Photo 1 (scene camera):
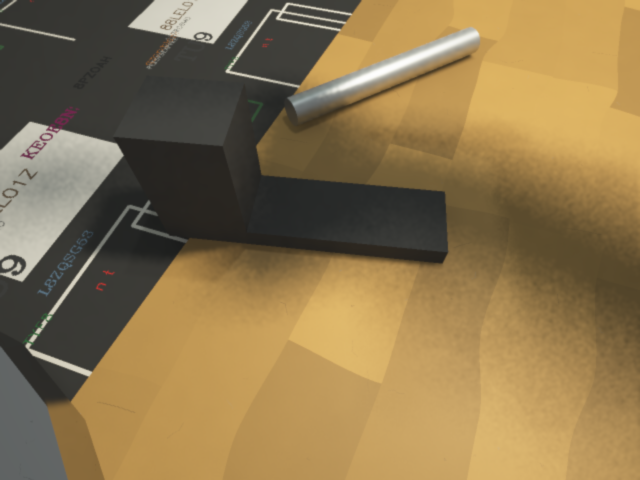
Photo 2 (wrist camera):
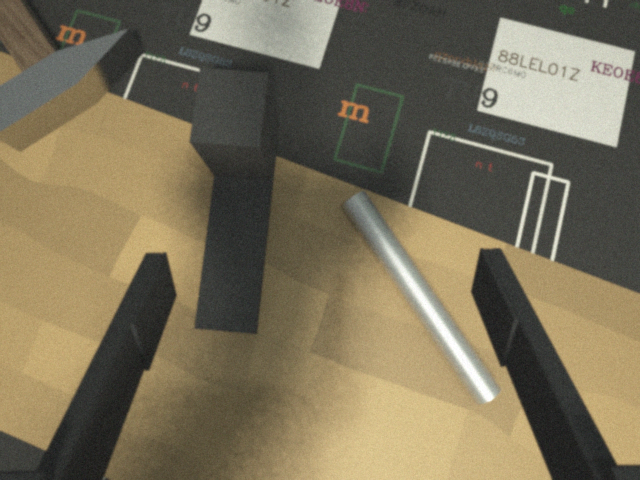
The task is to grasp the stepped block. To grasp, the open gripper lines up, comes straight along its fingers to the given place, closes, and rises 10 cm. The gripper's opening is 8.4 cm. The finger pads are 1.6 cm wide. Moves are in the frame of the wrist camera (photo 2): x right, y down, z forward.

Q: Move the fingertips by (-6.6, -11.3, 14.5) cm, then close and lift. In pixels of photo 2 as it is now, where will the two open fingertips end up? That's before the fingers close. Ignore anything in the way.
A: (135, 61) and (280, 59)

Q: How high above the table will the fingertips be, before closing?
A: 6.1 cm

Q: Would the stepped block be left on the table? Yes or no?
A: No

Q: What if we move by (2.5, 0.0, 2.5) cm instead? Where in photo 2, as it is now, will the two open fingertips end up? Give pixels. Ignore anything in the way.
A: (272, 268) and (527, 265)

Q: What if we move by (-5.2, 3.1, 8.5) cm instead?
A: (115, 328) and (299, 326)

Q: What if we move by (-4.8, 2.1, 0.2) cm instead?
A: (3, 346) and (300, 342)

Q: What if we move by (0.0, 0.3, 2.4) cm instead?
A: (194, 278) and (451, 274)

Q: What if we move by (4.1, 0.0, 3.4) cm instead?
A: (321, 267) and (562, 264)

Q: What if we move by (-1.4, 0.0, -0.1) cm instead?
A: (120, 274) and (425, 270)

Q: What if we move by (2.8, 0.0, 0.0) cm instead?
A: (272, 274) and (576, 270)
